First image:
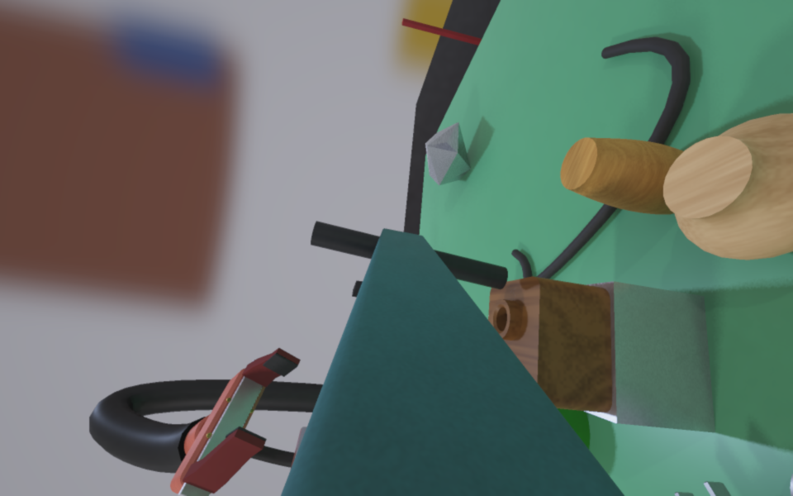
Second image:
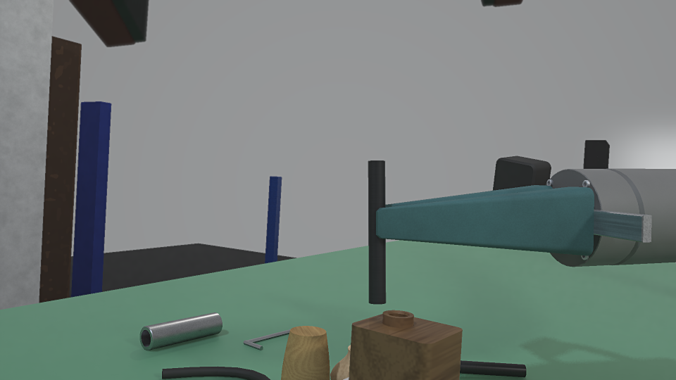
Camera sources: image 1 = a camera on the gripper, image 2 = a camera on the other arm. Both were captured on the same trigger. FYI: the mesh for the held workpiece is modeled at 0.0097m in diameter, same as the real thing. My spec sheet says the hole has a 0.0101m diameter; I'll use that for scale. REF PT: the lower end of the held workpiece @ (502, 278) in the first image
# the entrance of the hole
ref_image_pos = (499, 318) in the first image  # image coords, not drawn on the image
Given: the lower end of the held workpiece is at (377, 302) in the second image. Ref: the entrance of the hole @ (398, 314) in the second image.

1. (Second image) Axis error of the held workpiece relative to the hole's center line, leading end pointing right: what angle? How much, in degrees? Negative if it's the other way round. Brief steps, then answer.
Leading end at (377, 302)
50 mm back along its center line: (376, 213)
If it were straight, that would be at (382, 213)
The difference has a component of 6.0 px left
At about 1.8 px/mm, that's 6.0 / 1.8 = 3.3 mm
Its back end leans asin(3.3 / 50) = 4° that way, so its leading end points right
Answer: 4
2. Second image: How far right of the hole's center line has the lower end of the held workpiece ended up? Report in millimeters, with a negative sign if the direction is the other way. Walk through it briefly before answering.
Leading end at (377, 302), hole at (398, 314)
Gap along the axis ≈ 2.3 mm
Pushed straight in, it lands at (377, 306)
Its miss has a component of 21.6 px left
Scale that way ≈ 1.84 px/mm
Offset = 21.6 / 1.84 = 11.7 mm
Answer: -11.7
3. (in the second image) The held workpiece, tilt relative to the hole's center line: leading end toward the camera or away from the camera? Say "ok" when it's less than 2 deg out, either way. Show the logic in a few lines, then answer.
If it were straight, the held workpiece would be seen about 77° from end-on
It's seen about 80° from end-on
Its back end leans 80 - 77 = 3° away from the camera, so its leading end points toward the camera
Answer: Toward
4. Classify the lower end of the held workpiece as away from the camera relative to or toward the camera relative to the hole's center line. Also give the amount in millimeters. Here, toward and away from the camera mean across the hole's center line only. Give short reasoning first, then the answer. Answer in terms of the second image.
The second image: leading end at (377, 302), hole at (398, 314)
The first image: leading end at (502, 278), hole at (499, 318)
Let g be the gap along the axis, d the offset away from the second image's camera, and s the offset to the right in the second image
s ≈ -11.7 mm
In the second image it looks 5.1 mm out along the axis: 0.97 g + 0.24 d = 5.1
In the first image it looks 0.4 mm out along the axis: 0.89 g - 0.38 d - 0.26 s = 0.4
Solving: g = 2.2 mm, d = 12.2 mm
Answer: 12.2 mm away
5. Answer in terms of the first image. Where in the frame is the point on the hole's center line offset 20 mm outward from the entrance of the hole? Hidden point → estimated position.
(454, 312)
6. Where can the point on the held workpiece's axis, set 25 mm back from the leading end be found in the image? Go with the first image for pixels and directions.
(445, 264)
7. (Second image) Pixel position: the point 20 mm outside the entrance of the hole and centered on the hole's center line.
(400, 276)
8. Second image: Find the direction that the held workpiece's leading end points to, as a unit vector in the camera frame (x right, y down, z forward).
[0.00, 1.00, -0.03]
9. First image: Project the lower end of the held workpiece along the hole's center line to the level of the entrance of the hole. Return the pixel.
(507, 279)
